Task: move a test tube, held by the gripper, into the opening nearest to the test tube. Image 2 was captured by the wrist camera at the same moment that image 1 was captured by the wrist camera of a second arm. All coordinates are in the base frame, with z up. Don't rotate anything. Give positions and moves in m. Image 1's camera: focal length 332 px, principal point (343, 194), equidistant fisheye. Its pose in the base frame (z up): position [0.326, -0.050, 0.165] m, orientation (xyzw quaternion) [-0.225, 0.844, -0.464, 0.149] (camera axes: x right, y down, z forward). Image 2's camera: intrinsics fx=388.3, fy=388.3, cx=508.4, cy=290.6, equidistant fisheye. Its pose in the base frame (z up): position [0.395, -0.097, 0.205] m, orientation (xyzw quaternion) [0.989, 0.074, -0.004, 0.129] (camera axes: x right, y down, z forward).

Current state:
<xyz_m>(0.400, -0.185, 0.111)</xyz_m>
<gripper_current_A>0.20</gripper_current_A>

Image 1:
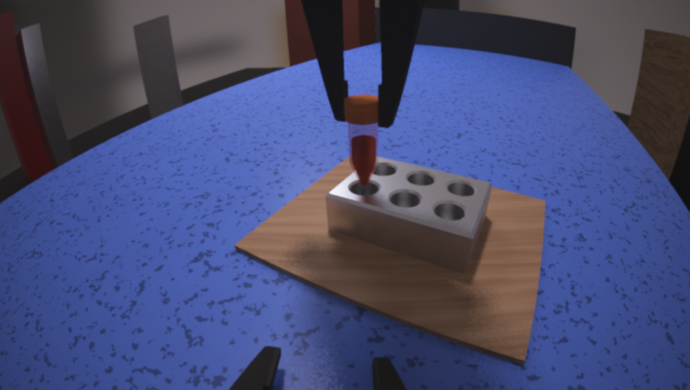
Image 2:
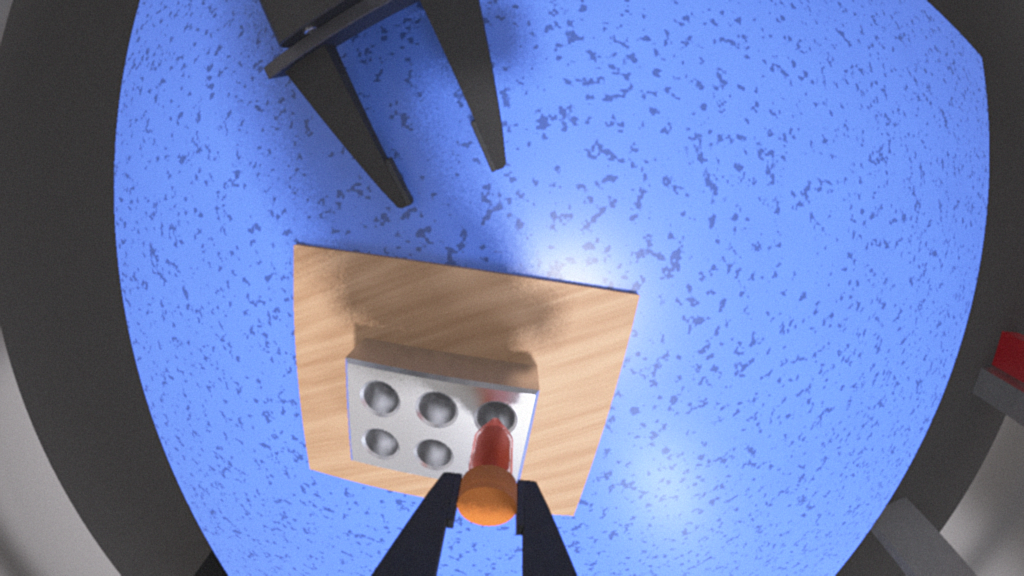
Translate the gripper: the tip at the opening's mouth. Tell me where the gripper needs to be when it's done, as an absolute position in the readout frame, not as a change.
(0.400, -0.185, 0.110)
